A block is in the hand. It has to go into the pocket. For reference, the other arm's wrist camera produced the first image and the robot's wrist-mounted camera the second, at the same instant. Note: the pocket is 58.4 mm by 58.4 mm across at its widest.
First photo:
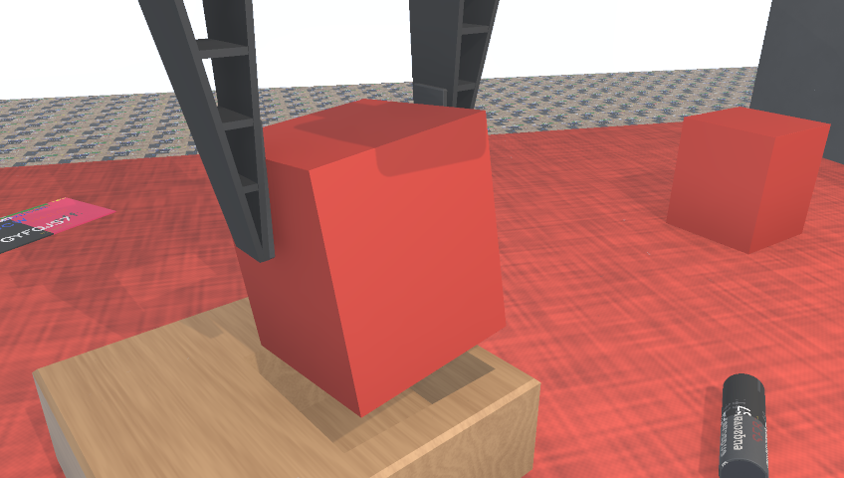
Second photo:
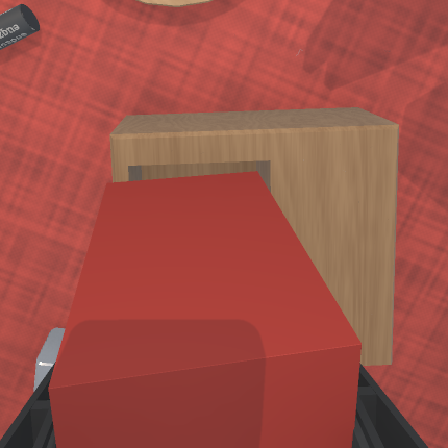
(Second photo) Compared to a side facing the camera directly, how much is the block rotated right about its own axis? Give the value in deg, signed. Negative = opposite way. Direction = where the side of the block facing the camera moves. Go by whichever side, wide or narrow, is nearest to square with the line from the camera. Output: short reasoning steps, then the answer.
Across its leading end, its midline runs from [112, 250] to [256, 236]
Square to the camera, that would run from [113, 255] to [256, 231]
So it's rolled about 4° right
Answer: 4

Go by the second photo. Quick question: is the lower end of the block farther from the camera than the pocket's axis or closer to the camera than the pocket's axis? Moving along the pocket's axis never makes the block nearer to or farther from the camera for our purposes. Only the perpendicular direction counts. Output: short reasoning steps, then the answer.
The second photo: leading end at [186, 243], pocket at [201, 230]
The first photo: leading end at [380, 336], pocket at [367, 363]
Let g be the gap along the axis, d the offset away from the second photo's camera, and s the offset to the right in the second photo
s ≈ -6.3 mm
In the second photo it looks 4.3 mm out along the axis: 0.51 g + 0.86 d + 0.03 s = 4.3
In the first photo it looks 8.4 mm out along the axis: 0.82 g + 0.47 d - 0.32 s = 8.4
Solving: g = 7.3 mm, d = 0.9 mm
Answer: farther

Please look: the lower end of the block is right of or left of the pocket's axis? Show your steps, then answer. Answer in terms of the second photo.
Leading end at [186, 243], pocket at [201, 230]
Gap along the axis ≈ 7.3 mm
Pushed straight in, it lands at [186, 232]
Its miss has a component of 14.9 px left
Scale that way ≈ 2.39 px/mm
Offset = 14.9 / 2.39 = 6.2 mm
Answer: left

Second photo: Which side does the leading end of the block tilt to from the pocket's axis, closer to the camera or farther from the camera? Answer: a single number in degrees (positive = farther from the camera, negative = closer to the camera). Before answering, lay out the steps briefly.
If it were straight, the block would be seen about 32° from end-on
It's seen about 38° from end-on
Its back end leans 38 - 32 = 6° farther from the camera, so its leading end points closer to the camera
Answer: -6

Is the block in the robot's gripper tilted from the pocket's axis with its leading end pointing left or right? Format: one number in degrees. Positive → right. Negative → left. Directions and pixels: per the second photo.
-6

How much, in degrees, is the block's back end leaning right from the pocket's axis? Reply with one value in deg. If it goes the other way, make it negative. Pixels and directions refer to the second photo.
6
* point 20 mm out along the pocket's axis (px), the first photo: [365, 309]
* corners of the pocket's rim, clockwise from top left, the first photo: [242, 357], [383, 300], [495, 368], [344, 453]
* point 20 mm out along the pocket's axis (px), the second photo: [202, 261]
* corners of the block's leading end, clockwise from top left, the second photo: [106, 183], [257, 170], [256, 296], [117, 313]
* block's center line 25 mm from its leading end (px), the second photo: [192, 295]
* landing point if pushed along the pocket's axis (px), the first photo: [381, 355]

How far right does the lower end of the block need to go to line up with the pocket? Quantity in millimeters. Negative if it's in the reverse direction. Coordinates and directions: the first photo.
-4.6
